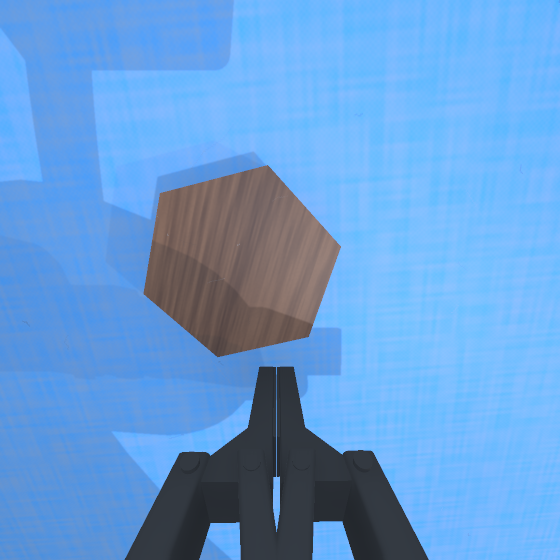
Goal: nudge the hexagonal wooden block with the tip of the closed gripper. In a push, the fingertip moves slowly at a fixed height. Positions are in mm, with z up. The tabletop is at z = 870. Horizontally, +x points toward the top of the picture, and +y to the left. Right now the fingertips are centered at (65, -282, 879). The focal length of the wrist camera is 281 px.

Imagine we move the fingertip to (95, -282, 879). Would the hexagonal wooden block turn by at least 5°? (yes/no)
yes

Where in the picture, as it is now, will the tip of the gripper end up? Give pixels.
(274, 310)

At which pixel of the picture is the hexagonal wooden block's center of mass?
(242, 265)

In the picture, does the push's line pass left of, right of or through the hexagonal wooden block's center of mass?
Right of it

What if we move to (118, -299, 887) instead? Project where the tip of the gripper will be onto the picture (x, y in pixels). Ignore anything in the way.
(331, 248)

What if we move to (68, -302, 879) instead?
(328, 378)
